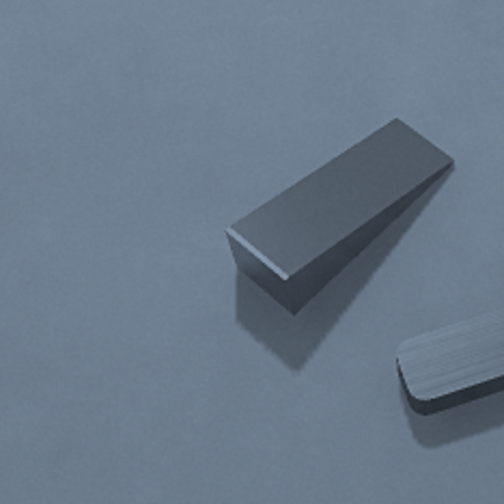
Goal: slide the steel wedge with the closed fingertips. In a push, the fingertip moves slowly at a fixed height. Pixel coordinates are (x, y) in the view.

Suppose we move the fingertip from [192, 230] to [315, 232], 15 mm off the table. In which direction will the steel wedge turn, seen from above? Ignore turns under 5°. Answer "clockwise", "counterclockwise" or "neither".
counterclockwise
